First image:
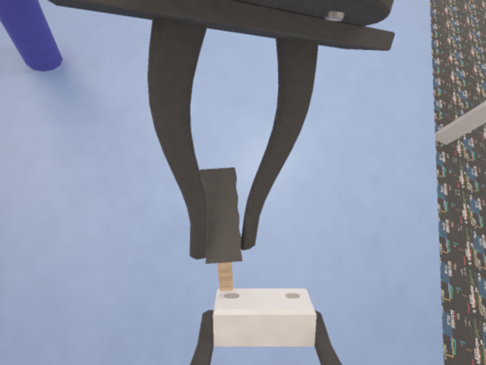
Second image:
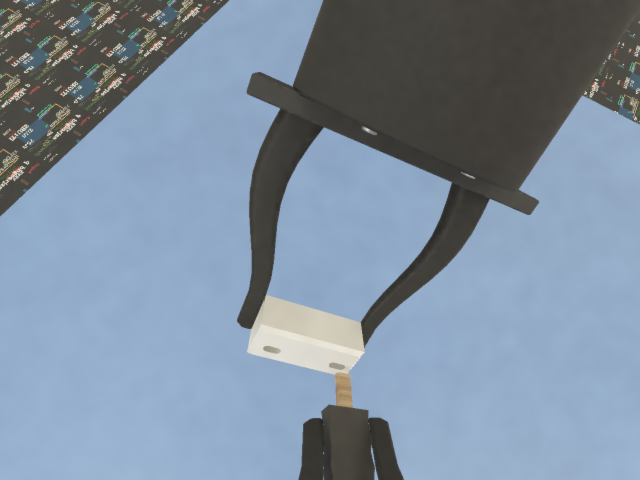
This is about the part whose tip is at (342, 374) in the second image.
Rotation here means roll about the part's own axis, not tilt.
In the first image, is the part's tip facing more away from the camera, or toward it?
away
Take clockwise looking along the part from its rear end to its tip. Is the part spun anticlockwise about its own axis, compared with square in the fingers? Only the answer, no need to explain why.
no
